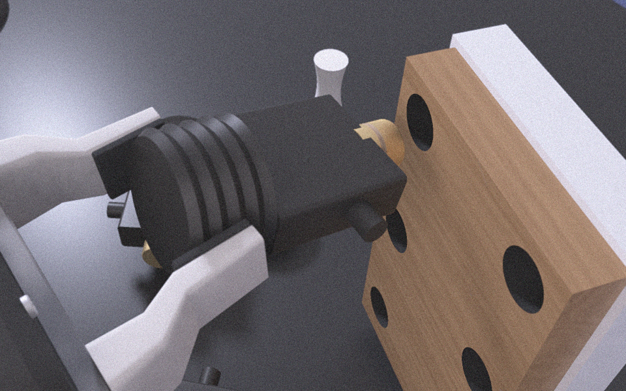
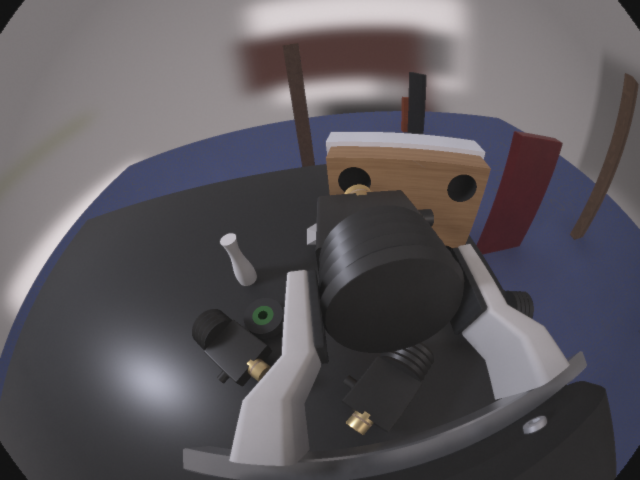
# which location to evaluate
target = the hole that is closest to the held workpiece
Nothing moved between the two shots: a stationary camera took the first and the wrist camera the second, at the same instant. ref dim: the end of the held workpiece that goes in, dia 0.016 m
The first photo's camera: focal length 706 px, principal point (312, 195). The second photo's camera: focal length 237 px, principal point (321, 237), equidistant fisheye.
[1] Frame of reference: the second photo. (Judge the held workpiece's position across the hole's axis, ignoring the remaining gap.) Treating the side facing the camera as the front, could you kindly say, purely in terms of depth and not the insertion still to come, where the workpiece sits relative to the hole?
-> Behind it

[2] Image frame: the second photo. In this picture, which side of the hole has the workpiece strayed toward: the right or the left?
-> It has strayed toward the right.

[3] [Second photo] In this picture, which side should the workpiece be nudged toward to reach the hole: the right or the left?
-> It should be nudged toward the left.

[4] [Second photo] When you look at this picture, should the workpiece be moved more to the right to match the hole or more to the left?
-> left

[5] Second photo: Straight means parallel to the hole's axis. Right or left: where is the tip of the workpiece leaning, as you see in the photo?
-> left

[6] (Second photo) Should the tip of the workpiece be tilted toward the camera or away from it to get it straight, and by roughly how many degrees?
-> Toward the camera, 13°
